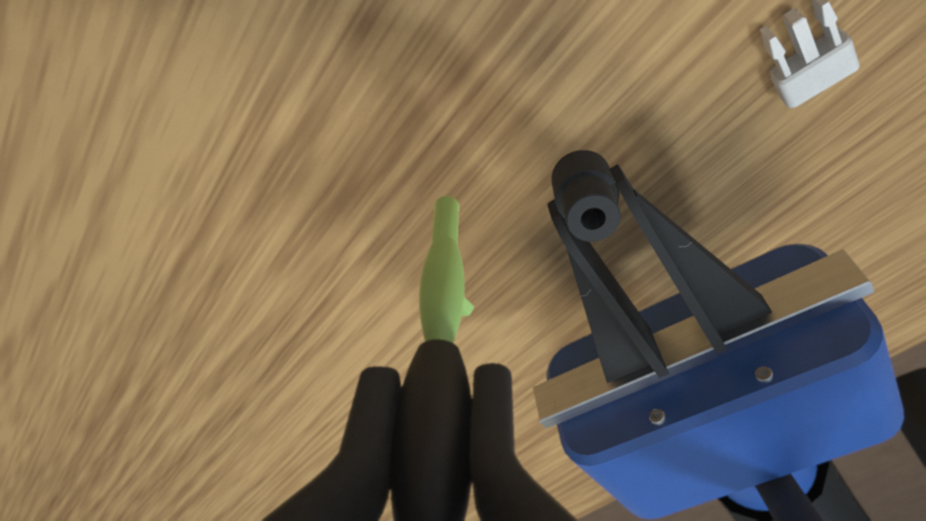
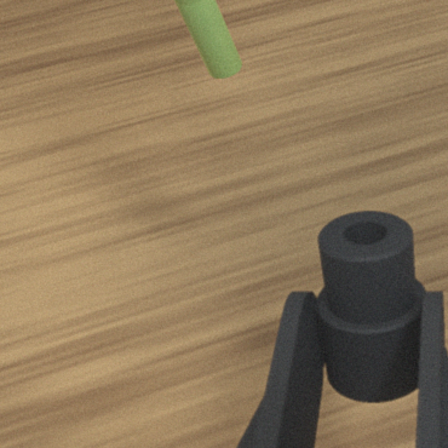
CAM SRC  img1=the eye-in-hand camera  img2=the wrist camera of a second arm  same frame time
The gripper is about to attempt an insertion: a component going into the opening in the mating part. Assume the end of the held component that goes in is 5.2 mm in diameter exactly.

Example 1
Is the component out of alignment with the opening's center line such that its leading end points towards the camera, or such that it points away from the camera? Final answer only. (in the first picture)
towards
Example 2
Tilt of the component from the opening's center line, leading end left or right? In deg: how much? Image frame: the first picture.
right, 1°
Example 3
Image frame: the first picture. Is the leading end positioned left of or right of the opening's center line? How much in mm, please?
left, 31.7 mm
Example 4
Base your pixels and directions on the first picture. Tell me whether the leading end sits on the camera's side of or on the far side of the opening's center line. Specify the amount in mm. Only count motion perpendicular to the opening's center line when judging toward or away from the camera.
camera's side, 13.6 mm
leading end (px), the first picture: (446, 204)
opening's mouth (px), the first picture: (593, 218)
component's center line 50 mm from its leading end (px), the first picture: (434, 425)
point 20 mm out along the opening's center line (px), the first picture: (606, 264)
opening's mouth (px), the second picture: (365, 233)
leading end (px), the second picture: (226, 68)
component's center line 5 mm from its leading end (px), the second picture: (212, 39)
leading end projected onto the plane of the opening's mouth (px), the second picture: (241, 147)
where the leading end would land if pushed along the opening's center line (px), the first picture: (450, 179)
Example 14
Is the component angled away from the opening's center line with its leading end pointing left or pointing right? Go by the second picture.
right
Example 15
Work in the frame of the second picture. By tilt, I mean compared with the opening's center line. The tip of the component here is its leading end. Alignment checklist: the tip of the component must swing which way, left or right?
left
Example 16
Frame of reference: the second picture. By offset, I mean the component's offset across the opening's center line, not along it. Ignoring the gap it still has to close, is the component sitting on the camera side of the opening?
No
